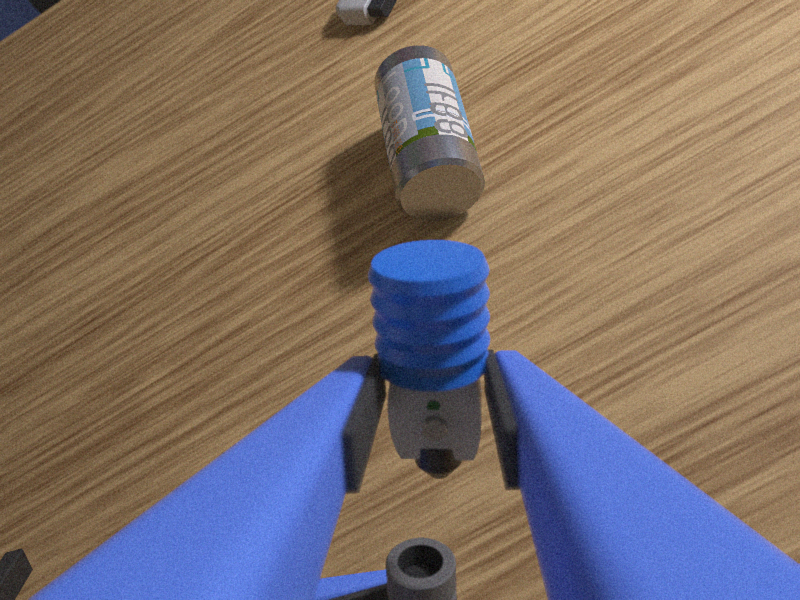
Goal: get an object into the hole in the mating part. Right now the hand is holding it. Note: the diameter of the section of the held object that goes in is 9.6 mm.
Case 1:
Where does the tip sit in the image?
(439, 471)

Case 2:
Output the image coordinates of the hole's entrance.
(420, 560)

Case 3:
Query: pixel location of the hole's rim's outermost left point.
(397, 561)

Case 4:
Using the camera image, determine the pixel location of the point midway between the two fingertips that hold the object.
(434, 372)

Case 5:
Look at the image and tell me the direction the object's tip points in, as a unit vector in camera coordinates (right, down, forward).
[0.07, 0.91, 0.42]

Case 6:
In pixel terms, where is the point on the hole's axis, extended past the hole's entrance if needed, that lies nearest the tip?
(415, 469)

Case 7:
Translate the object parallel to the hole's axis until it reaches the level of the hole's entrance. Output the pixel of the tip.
(442, 563)

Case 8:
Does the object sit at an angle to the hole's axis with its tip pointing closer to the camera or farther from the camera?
farther

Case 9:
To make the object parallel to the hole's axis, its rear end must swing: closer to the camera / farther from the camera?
farther

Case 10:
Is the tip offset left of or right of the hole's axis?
right

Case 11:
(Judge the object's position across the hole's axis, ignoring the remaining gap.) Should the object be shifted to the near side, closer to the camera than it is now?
No
